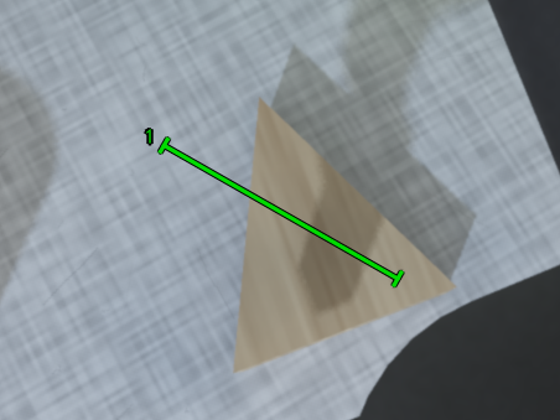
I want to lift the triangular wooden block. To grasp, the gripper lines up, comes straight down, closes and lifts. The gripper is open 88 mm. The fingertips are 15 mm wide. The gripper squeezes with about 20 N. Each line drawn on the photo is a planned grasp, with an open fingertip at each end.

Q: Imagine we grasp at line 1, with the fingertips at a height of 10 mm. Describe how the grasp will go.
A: A finger hits the triangular wooden block on the way in.
